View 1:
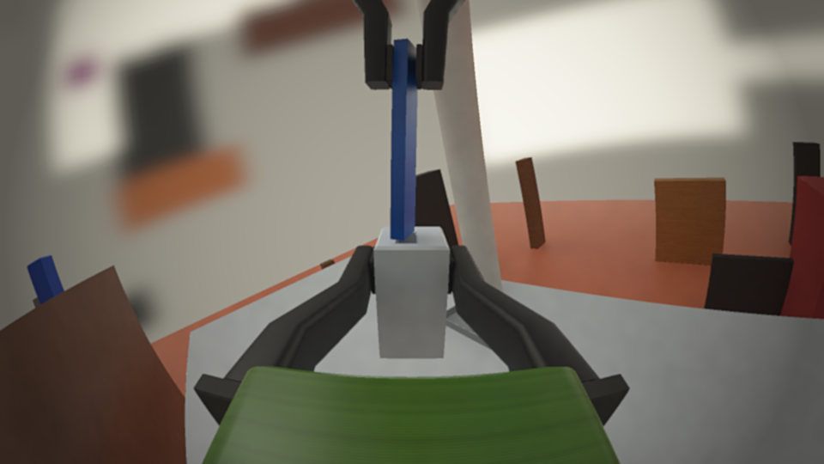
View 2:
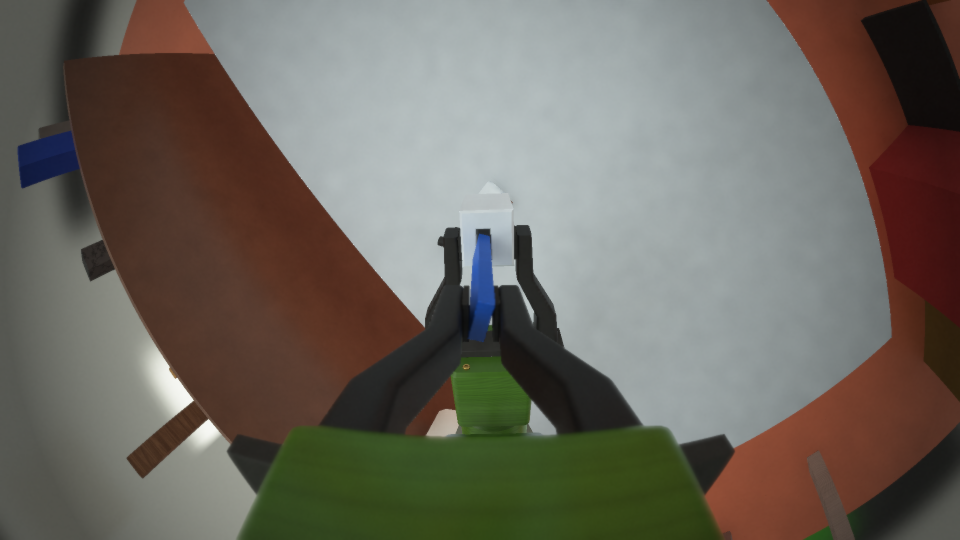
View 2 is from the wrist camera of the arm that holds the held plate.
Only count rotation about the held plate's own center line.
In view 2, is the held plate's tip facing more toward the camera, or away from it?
away
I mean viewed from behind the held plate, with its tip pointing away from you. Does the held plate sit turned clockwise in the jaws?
yes
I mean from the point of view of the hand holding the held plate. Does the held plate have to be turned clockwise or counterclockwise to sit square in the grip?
counterclockwise
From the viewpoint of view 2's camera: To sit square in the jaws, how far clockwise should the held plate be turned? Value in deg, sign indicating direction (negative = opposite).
-14.0
